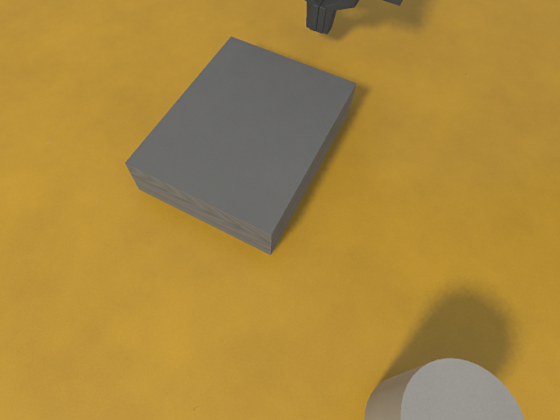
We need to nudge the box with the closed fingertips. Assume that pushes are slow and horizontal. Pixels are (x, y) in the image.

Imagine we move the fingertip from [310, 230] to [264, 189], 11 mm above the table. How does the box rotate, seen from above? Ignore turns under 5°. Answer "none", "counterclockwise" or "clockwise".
clockwise
